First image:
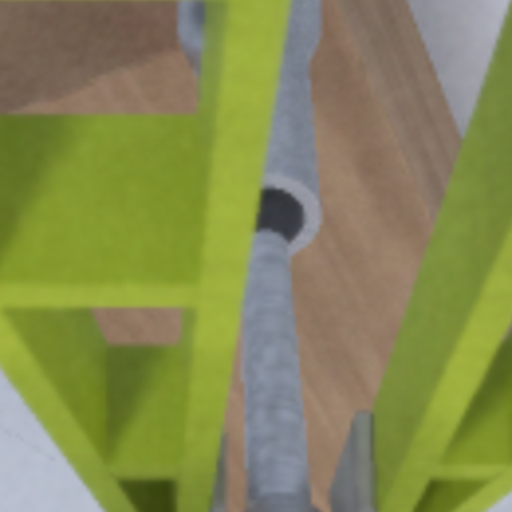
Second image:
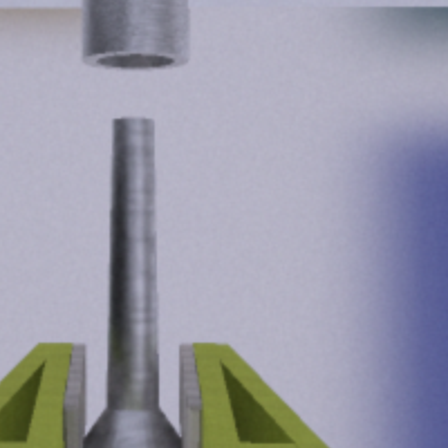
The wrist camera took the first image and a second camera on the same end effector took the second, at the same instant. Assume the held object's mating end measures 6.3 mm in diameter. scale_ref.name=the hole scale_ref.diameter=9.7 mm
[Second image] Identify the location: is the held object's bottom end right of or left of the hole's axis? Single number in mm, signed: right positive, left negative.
0
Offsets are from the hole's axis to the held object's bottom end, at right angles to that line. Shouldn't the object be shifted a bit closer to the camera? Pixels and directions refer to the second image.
No
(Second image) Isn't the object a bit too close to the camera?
Yes
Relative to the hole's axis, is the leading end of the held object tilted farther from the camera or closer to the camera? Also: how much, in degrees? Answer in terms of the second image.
0.0°
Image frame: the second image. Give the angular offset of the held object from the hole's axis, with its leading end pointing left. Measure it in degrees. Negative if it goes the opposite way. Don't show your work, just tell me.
0.0
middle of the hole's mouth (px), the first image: (260, 220)
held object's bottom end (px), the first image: (264, 248)
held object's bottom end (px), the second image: (133, 120)
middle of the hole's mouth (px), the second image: (135, 61)
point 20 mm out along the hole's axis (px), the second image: (135, 222)
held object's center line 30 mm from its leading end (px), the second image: (132, 370)
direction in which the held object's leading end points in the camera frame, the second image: [0.00, -1.00, 0.04]
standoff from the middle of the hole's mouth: 8 mm
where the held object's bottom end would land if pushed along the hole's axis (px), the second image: (133, 56)
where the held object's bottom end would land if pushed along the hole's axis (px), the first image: (261, 195)
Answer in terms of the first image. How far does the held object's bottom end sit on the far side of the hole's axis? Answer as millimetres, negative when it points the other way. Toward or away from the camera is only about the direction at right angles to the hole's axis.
-4
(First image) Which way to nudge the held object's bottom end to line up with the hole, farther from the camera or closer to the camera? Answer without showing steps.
farther
